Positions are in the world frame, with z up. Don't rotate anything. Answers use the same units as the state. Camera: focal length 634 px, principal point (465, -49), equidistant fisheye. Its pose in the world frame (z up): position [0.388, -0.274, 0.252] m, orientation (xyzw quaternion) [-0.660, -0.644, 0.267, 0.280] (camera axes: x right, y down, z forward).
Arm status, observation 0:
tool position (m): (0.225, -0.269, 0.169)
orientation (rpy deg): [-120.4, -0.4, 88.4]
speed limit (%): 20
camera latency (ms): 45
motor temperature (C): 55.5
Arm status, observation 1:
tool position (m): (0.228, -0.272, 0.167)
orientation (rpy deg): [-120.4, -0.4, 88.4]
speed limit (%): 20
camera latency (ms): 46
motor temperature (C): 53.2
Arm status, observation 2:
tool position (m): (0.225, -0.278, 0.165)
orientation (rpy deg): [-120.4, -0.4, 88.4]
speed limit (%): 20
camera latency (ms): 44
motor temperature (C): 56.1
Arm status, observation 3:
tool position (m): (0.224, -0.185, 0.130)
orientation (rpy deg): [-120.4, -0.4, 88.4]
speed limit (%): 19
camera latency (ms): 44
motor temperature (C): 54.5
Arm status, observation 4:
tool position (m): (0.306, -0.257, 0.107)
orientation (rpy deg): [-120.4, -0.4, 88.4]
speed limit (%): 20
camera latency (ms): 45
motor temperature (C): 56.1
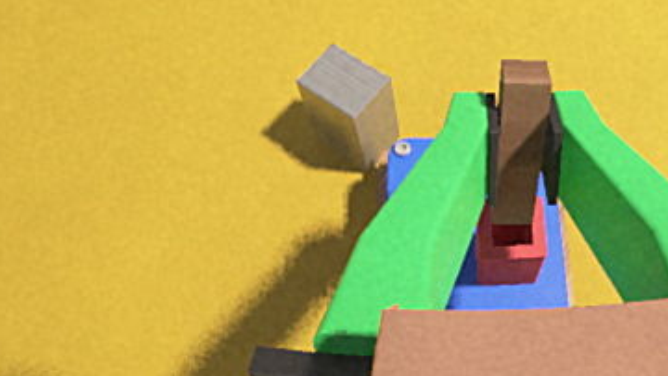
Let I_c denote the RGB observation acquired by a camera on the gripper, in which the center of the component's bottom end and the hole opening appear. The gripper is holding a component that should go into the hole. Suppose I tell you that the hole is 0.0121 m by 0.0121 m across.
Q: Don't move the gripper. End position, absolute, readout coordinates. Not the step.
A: (0.306, -0.257, 0.107)

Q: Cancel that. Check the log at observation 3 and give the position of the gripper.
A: (0.224, -0.185, 0.130)

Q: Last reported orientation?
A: [-120.4, -0.4, 88.4]
